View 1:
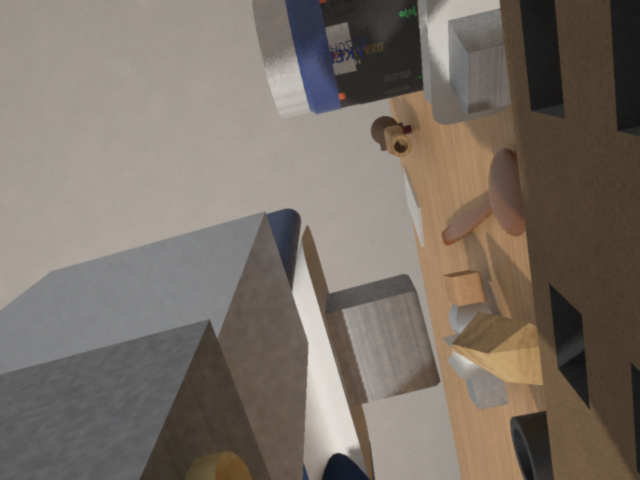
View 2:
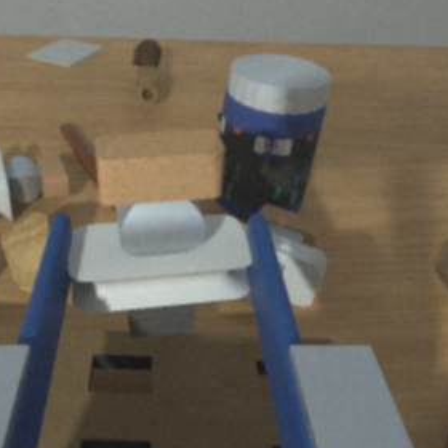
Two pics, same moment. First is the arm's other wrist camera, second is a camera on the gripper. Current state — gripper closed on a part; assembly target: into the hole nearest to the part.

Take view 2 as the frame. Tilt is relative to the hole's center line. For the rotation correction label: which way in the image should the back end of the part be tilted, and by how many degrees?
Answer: Right, 3°

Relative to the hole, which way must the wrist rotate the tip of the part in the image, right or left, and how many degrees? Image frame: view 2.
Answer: Left, 3 degrees

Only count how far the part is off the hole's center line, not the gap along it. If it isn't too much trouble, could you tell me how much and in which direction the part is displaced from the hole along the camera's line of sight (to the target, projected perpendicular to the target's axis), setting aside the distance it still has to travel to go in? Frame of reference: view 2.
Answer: 1 mm toward the camera

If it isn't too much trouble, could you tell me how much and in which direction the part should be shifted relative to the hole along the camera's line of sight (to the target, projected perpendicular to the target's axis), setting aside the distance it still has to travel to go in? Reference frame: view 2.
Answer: 1 mm away from the camera

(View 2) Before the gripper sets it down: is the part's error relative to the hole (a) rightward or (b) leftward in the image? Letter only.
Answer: a

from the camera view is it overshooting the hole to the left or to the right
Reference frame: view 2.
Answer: to the right

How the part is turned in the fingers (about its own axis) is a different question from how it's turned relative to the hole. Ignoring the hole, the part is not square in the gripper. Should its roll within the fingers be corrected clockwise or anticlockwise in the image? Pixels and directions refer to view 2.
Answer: Clockwise

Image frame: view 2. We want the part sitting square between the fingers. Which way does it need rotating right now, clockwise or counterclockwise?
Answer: It needs rotating clockwise, by 8°.

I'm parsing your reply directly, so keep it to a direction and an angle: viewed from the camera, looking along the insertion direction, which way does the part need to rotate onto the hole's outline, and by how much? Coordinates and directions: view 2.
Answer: clockwise 8°
